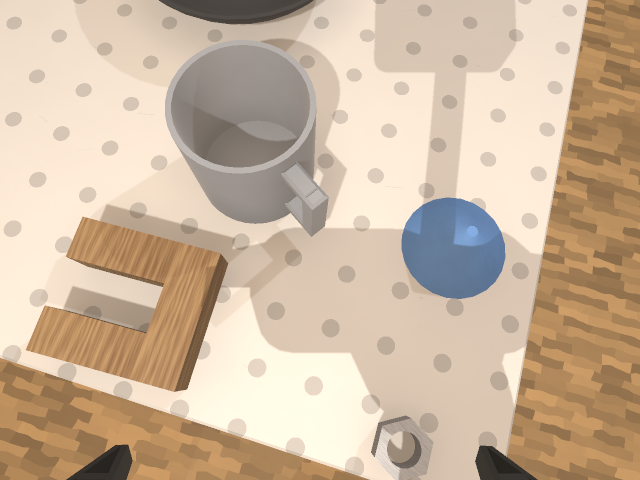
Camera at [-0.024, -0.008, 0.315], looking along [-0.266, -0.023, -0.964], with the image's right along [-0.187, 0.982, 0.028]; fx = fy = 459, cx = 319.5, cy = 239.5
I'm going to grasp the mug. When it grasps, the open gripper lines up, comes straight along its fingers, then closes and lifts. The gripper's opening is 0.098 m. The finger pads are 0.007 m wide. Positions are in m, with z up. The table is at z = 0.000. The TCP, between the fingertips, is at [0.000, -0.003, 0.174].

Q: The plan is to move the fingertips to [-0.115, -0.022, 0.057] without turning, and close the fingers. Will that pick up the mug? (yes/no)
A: yes

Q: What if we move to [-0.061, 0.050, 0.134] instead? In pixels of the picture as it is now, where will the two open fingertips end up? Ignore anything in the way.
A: [343, 298] and [586, 300]

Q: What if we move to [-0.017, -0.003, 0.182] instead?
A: [137, 393] and [493, 395]

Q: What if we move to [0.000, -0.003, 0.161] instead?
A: [146, 444] and [462, 445]

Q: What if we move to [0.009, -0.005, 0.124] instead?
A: [167, 453] and [424, 454]

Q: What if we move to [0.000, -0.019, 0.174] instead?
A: [77, 442] and [424, 443]

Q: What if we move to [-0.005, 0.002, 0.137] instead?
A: [186, 422] and [456, 423]

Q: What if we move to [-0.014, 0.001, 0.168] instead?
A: [165, 401] and [488, 403]
